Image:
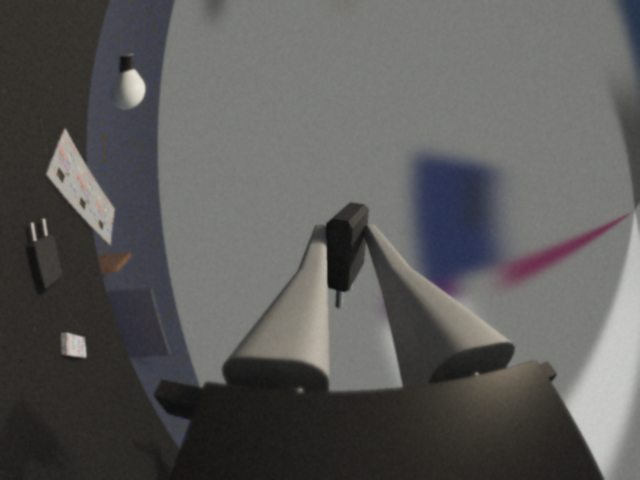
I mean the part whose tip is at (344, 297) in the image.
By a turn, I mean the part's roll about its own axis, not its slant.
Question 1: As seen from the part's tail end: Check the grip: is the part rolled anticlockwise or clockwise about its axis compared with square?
clockwise
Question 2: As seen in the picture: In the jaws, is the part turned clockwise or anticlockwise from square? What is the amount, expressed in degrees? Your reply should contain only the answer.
23 degrees clockwise
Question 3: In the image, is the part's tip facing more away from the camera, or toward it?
away
